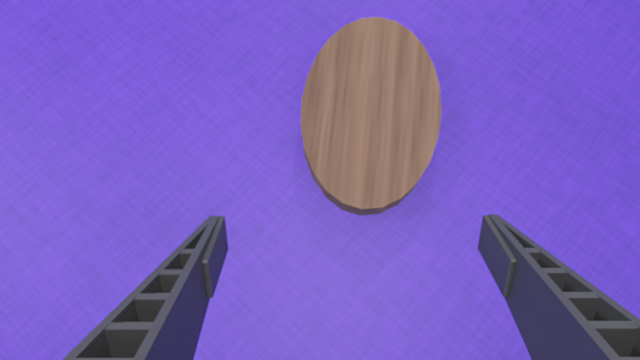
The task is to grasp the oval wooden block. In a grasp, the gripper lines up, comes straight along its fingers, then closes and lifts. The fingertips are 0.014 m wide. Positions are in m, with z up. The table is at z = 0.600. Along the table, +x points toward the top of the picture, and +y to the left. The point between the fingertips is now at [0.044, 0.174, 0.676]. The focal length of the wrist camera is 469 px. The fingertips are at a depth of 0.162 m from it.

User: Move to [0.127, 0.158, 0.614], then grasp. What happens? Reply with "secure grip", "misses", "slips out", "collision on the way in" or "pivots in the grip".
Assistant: secure grip

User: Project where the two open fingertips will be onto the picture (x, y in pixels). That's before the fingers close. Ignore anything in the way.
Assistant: [289, 103] and [454, 102]

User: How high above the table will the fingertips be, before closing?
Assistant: 0.014 m
